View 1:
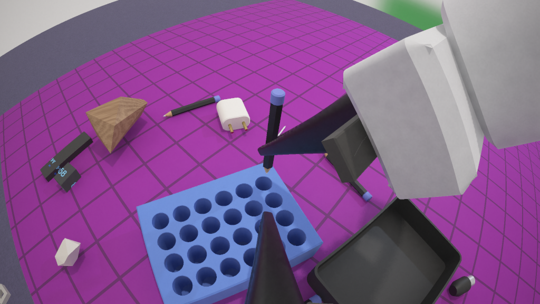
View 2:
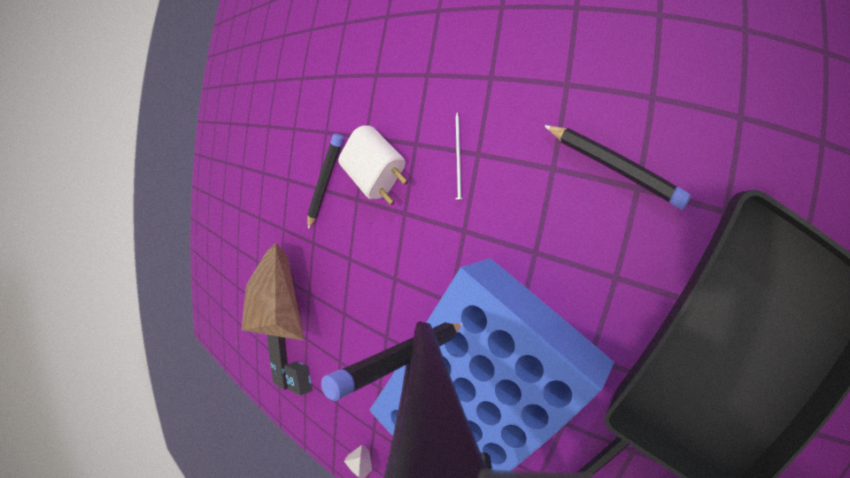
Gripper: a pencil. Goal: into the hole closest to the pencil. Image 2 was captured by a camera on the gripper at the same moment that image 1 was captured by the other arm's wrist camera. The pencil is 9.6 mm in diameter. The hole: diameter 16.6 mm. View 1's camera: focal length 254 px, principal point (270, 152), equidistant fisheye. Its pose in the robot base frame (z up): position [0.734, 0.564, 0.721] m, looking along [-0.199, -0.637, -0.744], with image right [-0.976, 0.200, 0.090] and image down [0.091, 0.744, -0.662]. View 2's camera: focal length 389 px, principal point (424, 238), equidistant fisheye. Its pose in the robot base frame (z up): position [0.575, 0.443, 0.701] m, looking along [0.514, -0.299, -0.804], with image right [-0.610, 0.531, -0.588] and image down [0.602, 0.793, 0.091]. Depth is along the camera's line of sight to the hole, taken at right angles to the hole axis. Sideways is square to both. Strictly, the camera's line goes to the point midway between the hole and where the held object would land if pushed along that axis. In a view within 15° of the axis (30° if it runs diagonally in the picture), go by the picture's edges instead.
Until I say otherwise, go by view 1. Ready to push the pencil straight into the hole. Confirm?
Yes. It's lined up and straight, so push it straight in.
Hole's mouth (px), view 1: (263, 183)
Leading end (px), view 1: (266, 173)
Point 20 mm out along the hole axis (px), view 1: (265, 170)
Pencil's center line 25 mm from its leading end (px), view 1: (269, 155)
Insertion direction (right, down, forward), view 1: [-0.09, 0.66, 0.74]
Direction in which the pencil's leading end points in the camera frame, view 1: [-0.10, 0.66, 0.74]
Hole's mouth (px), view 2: (473, 319)
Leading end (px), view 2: (461, 324)
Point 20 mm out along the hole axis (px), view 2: (454, 329)
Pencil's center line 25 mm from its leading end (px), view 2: (434, 337)
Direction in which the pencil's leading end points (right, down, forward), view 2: [0.58, -0.09, 0.81]
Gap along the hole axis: 1.44 cm
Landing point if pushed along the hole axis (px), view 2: (475, 317)
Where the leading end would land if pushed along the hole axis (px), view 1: (265, 182)
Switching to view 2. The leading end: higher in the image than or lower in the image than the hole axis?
Higher
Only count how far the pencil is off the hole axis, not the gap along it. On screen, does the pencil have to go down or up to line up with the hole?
Down
